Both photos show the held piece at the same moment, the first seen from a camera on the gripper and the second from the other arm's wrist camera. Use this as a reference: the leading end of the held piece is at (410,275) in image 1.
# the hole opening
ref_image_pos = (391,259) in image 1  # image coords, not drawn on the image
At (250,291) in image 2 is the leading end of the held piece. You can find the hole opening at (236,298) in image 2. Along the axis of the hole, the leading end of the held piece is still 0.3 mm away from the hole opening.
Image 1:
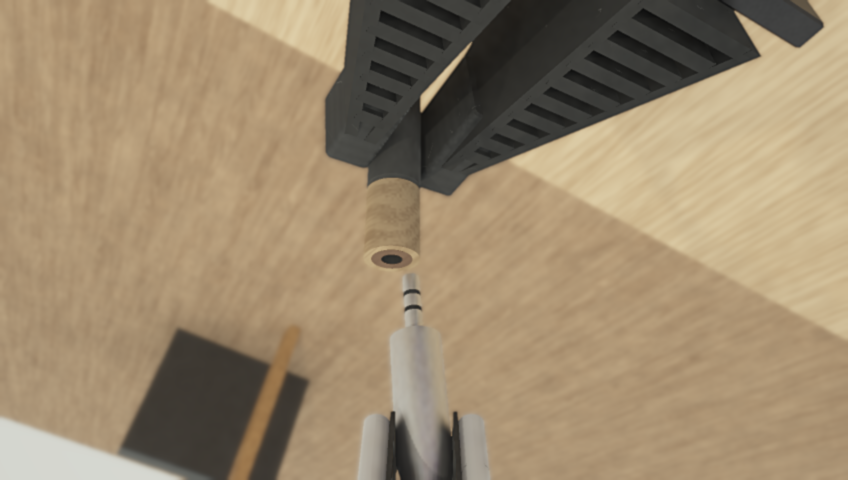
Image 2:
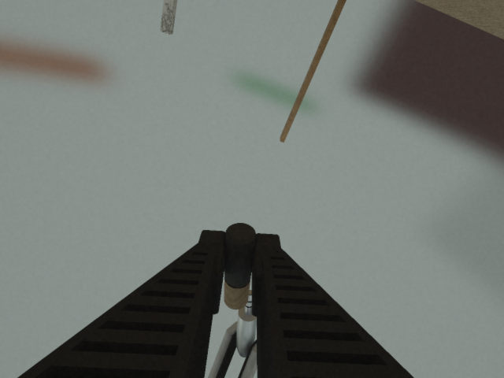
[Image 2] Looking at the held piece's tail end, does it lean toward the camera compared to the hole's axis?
yes

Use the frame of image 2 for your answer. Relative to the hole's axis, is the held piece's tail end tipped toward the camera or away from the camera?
toward

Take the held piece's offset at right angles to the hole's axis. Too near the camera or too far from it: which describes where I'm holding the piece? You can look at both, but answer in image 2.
Too far from it.

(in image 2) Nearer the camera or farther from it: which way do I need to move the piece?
Nearer the camera.
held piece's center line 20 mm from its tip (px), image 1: (417,367)
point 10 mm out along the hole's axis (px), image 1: (390,307)
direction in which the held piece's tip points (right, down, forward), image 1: [-0.08, -0.81, 0.58]
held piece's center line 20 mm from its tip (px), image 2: (247,320)
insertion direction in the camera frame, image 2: [0.08, -0.82, -0.57]
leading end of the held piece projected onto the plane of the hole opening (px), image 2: (250,291)
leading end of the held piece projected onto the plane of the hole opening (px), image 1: (410,274)

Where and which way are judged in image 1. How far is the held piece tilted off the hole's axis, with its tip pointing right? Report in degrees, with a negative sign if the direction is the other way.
-4

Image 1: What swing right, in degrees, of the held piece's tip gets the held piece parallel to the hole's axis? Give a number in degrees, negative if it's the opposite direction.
4
